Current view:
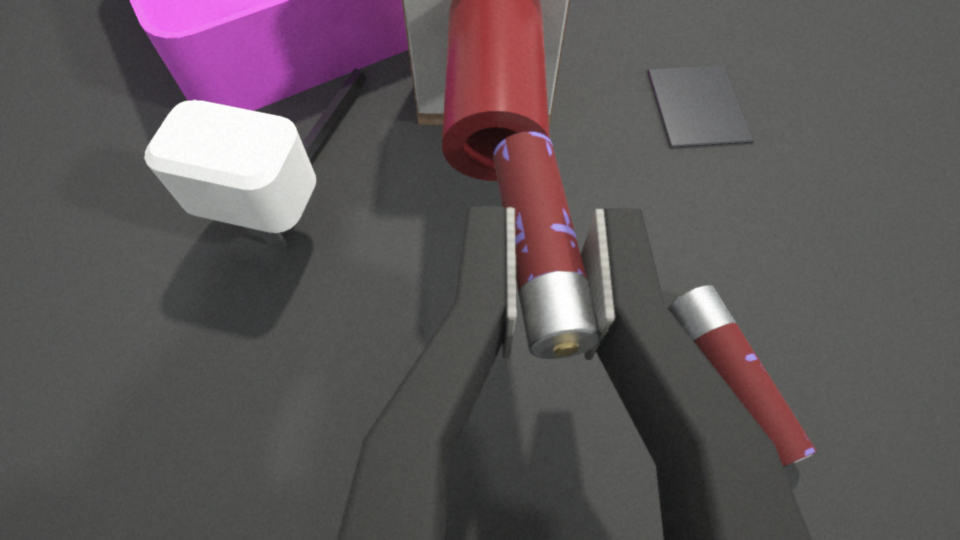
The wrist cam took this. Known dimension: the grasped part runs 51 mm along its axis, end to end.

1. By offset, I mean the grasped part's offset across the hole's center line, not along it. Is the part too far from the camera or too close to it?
Too close to the camera, by 4.1 mm.
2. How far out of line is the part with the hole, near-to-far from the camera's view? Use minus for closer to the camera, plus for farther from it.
-4.1 mm
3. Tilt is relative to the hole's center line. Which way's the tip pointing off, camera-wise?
Away from the camera.
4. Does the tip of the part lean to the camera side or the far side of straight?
It leans to the far side, by 2.5°.
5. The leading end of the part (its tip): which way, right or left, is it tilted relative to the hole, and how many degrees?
Left, 8.2°
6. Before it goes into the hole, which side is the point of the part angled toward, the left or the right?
It's angled toward the left.
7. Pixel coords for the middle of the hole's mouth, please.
(495, 148)
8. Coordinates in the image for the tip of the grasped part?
(522, 152)
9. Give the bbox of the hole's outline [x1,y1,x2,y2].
[464, 127, 527, 168]
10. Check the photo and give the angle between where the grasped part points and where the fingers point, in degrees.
8.7 degrees
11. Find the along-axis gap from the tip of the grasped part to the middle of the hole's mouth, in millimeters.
4.6 mm
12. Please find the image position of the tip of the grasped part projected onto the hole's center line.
(495, 163)
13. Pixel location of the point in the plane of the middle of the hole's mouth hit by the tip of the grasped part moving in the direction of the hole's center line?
(522, 137)
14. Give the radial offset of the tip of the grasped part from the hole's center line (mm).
7.8 mm
